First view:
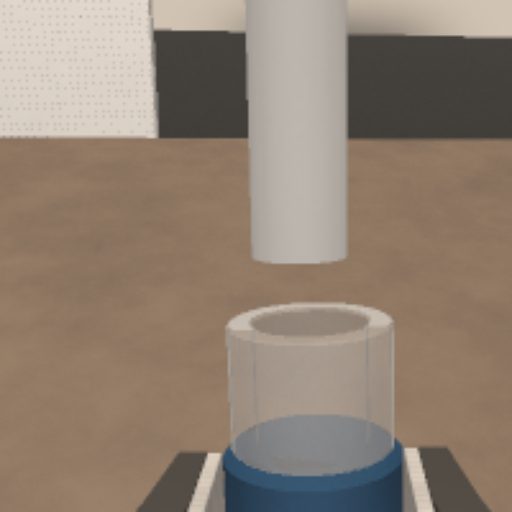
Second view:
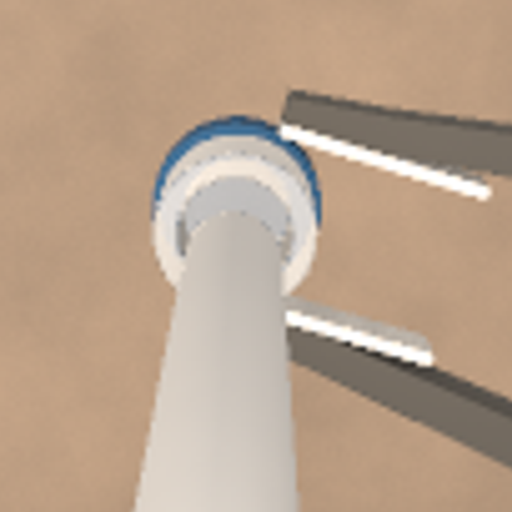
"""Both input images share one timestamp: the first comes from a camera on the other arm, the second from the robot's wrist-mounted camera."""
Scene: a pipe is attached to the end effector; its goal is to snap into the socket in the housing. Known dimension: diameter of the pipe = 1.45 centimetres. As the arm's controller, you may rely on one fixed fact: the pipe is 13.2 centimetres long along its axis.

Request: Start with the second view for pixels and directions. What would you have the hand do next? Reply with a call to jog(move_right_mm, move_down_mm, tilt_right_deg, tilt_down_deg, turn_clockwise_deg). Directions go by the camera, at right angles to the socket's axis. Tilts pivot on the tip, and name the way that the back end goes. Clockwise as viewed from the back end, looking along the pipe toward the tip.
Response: jog(0.2, -1.3, 0, 1, 0)
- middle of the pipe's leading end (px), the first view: (299, 255)
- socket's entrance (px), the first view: (310, 320)
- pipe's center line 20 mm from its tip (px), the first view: (297, 121)
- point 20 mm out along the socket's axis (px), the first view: (306, 190)
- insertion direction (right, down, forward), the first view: [0.02, 0.98, 0.20]
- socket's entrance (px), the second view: (235, 235)
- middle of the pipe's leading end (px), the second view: (233, 258)
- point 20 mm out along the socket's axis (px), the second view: (233, 265)
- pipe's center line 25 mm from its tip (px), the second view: (230, 297)
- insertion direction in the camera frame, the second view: [0.00, -0.18, 0.98]
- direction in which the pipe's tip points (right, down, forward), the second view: [0.00, -0.17, 0.99]
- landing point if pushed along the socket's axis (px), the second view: (234, 243)
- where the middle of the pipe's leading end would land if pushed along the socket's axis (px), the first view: (301, 321)
